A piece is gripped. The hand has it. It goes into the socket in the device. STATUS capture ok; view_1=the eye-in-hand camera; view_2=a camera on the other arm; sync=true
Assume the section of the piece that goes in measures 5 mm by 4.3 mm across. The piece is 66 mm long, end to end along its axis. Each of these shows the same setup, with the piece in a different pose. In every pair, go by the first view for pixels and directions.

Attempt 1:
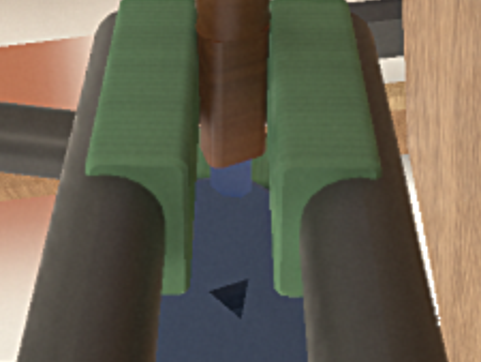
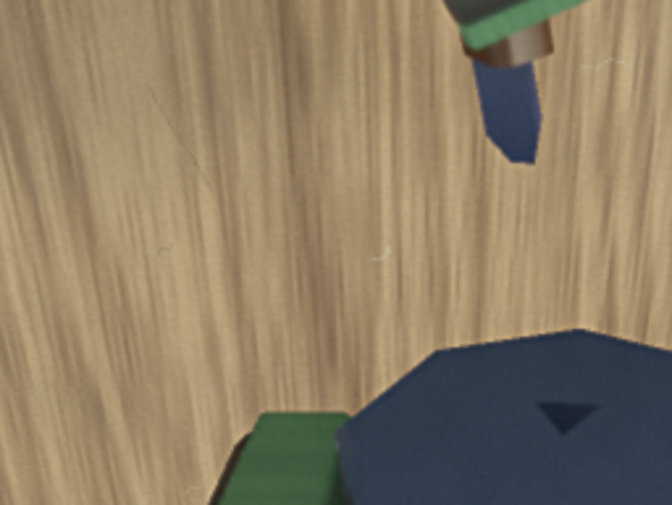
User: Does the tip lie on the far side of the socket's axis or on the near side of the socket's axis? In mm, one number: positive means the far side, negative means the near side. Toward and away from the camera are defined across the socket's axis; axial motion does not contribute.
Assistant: +3

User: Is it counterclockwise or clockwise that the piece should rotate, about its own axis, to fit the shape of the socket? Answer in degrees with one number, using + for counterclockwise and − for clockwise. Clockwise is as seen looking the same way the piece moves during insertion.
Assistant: -33

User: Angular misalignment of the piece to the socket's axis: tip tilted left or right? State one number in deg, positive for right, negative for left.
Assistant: -1

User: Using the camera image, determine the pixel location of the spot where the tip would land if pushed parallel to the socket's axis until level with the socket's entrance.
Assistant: (234, 276)

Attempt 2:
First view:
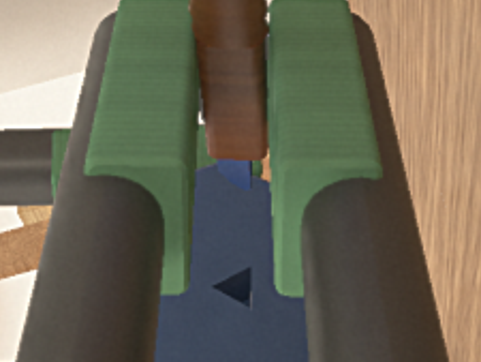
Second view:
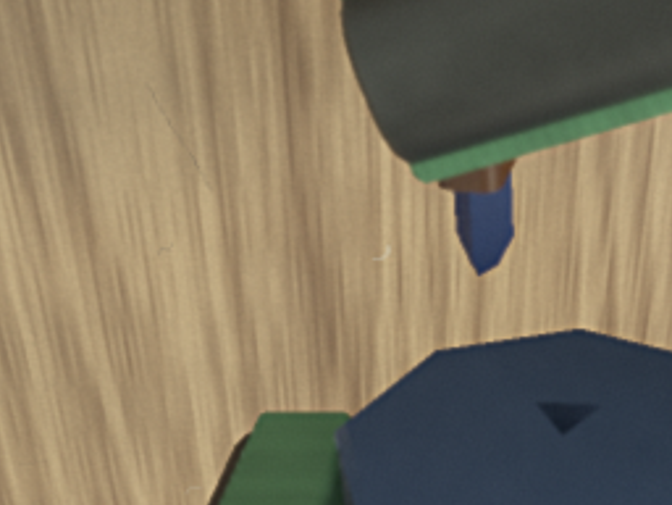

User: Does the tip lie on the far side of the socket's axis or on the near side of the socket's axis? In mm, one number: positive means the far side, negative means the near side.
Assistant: +7

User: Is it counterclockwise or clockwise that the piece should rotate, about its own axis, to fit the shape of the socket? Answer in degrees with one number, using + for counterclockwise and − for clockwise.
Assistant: +4

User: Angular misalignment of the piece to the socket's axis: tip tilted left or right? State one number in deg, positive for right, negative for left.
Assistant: +3

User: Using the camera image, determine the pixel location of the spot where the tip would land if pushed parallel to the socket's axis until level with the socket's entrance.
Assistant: (240, 239)

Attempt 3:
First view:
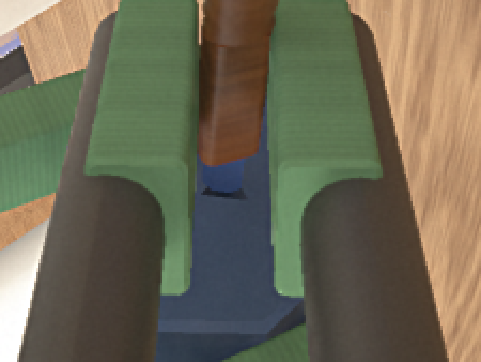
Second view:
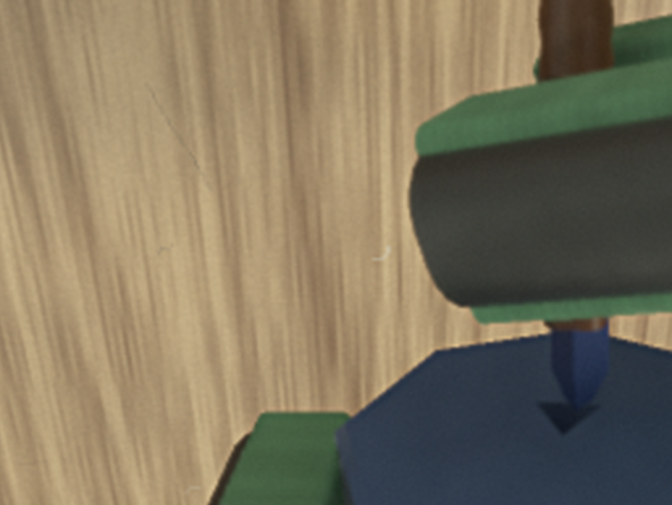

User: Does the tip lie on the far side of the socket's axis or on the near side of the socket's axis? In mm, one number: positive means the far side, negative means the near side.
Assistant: -1

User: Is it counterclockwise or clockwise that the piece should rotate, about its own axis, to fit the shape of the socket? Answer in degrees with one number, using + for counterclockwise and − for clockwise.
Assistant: +1

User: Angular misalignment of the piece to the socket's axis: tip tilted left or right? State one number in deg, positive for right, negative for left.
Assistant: -2

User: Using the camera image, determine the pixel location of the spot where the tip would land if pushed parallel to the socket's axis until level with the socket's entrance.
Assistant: (221, 195)
